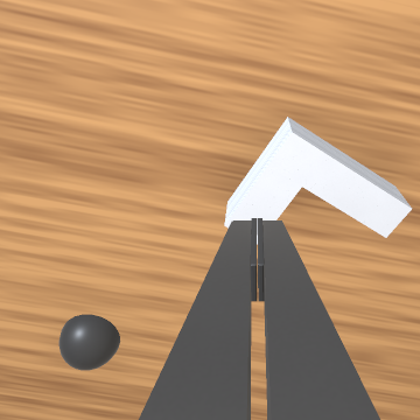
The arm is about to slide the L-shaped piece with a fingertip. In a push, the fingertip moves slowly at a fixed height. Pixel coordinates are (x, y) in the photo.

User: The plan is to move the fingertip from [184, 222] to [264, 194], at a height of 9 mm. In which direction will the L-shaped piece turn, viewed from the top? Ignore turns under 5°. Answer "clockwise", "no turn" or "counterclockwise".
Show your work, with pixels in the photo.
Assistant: In the photo, it goes mostly right.
The center of mass is at [310, 183]. Projected to the push's height, it's at [309, 179].
The push's line passes through the center of mass.
Pushing right, through the center of mass, slides it with almost no turn.
Answer: no turn
